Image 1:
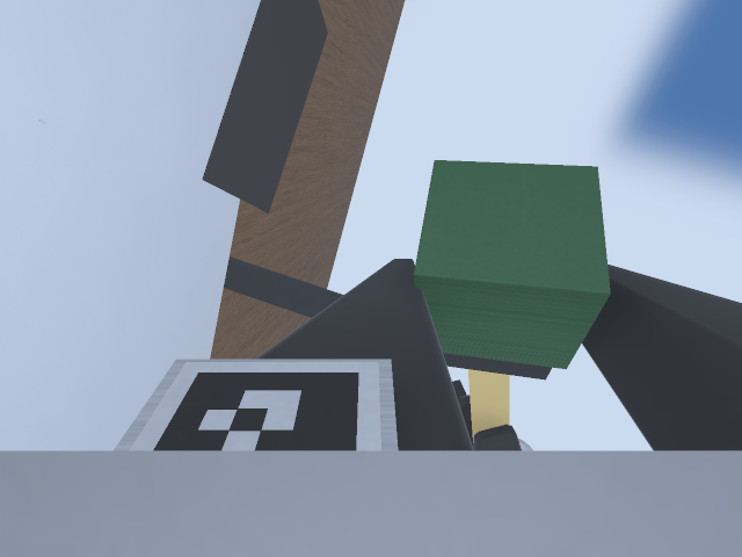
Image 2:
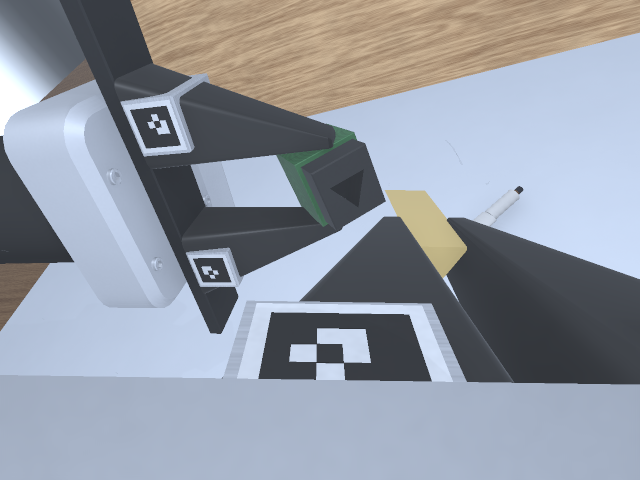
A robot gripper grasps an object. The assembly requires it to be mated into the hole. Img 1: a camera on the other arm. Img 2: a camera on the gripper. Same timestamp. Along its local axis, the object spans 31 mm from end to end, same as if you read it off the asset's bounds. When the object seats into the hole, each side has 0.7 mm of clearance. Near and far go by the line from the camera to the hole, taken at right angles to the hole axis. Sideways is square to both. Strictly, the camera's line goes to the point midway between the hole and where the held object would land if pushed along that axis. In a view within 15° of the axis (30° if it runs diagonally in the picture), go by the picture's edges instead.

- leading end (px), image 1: [490, 363]
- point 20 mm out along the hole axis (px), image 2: [383, 208]
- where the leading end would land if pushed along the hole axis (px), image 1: [501, 313]
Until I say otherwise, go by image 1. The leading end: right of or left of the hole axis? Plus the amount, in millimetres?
1.7 mm right
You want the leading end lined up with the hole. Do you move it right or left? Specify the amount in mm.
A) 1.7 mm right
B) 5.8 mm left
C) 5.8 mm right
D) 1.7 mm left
D
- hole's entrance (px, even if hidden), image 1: [489, 327]
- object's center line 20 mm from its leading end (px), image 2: [422, 234]
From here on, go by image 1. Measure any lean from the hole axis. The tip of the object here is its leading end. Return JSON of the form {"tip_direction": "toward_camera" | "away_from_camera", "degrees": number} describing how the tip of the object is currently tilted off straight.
{"tip_direction": "away_from_camera", "degrees": 19}
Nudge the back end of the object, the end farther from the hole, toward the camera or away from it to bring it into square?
Away from it
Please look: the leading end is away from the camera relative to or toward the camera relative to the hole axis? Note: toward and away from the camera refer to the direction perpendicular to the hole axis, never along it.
away
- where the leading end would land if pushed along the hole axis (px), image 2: [358, 177]
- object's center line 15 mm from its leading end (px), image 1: [491, 403]
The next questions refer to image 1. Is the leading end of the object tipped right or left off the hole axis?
left
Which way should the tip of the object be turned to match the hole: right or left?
Right
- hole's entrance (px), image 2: [350, 188]
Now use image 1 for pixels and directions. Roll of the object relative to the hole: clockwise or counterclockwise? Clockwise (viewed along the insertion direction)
clockwise
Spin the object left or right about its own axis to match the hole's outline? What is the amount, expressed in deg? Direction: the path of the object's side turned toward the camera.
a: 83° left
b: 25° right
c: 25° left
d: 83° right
c
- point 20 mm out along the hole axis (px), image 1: [482, 367]
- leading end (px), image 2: [403, 201]
